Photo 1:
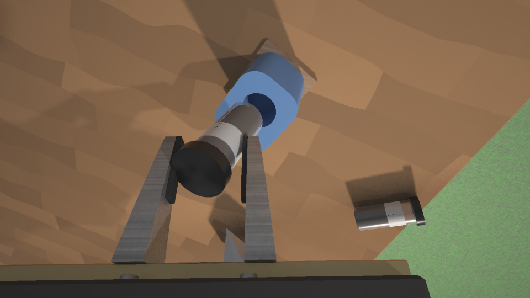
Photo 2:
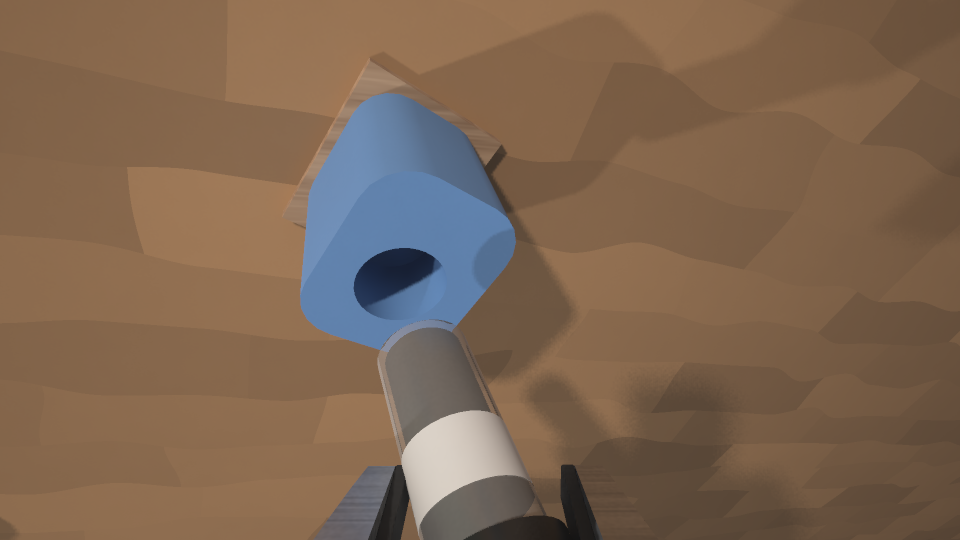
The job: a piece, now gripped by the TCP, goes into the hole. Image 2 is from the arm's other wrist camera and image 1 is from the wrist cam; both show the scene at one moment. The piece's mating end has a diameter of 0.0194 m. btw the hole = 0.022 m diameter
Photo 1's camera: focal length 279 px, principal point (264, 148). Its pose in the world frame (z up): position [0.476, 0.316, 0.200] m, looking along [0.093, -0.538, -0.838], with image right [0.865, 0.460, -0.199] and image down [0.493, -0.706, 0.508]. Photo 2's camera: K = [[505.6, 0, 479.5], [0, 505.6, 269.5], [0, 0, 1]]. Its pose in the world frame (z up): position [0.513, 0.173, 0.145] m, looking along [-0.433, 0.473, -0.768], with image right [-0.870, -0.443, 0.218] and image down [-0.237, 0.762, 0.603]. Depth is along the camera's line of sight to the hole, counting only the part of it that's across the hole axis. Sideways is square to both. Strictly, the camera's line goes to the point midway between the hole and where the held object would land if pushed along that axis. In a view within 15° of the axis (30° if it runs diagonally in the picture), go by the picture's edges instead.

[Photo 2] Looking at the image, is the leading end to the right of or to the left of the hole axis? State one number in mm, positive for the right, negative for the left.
2.1

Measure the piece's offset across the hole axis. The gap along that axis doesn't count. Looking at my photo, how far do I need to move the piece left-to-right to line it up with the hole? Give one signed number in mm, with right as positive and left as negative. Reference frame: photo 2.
-2.1 mm

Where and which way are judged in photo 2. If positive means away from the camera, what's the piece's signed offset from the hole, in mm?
+3.5 mm

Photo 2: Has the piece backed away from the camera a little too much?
Yes

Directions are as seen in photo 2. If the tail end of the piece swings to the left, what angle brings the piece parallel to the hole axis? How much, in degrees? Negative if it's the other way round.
7
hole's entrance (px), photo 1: (257, 110)
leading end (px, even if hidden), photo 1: (245, 118)
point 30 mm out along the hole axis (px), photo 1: (244, 134)
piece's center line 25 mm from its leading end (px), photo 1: (226, 141)
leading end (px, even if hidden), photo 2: (422, 351)
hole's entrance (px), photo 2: (401, 286)
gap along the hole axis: 18.6 mm
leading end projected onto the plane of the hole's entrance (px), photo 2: (412, 295)
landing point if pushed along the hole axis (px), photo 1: (254, 105)

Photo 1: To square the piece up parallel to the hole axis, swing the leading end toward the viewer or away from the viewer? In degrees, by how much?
4° away

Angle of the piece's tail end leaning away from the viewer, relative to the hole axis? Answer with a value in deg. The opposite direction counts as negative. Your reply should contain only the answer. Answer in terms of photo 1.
4

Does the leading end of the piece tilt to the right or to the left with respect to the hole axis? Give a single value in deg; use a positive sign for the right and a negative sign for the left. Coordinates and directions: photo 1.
5

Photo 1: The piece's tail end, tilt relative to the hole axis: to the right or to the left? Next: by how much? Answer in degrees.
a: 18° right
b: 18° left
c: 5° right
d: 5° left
d
